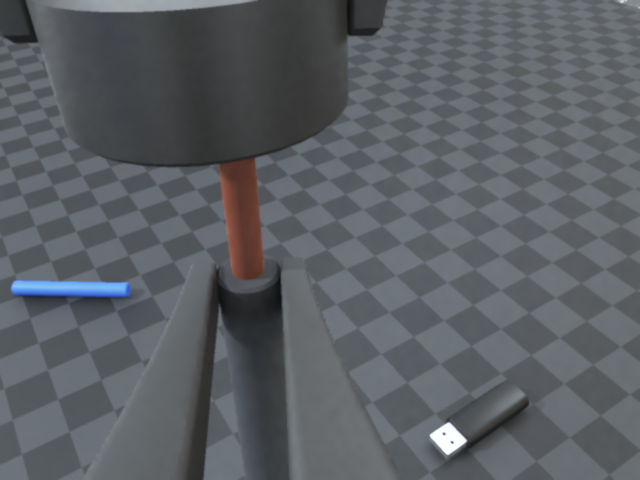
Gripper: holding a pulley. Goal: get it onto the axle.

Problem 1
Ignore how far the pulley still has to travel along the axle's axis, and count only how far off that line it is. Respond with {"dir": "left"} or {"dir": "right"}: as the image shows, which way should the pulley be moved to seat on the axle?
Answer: {"dir": "right"}
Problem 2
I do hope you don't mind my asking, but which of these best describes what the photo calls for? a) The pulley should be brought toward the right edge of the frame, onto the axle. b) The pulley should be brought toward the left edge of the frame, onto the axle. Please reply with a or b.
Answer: a
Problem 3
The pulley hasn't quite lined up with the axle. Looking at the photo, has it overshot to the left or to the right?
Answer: It has overshot to the left.
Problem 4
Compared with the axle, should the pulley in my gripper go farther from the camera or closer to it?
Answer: It should go farther from the camera.
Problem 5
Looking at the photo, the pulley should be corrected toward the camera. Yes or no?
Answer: No
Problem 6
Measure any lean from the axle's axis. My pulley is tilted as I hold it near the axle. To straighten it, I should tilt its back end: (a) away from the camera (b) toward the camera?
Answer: b
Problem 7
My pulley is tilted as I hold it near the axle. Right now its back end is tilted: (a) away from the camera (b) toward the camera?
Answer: a
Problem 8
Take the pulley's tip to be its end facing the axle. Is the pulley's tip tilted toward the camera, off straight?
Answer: Yes.
